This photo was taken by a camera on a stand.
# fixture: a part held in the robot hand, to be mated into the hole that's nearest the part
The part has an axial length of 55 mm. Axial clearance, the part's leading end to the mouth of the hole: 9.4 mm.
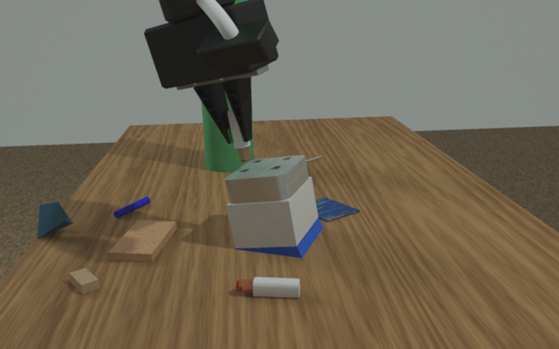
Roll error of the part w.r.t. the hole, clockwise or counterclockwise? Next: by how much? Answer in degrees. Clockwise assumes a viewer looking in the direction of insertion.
Hard to tell from this view: somewhere between 27° clockwise and 16° counterclockwise. I'd look again from closer, or from another side.
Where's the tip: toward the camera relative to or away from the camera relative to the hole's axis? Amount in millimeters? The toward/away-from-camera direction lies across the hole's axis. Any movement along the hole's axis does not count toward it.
Unclear from this view: probably between 10 mm toward and 11 mm away. I'd look again from closer, or from another side.
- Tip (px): (245, 160)
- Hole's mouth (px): (245, 170)
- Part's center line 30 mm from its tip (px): (239, 133)
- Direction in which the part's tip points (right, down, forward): [0.19, 0.96, 0.20]
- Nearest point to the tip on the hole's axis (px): (243, 162)
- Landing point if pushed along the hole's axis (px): (247, 168)
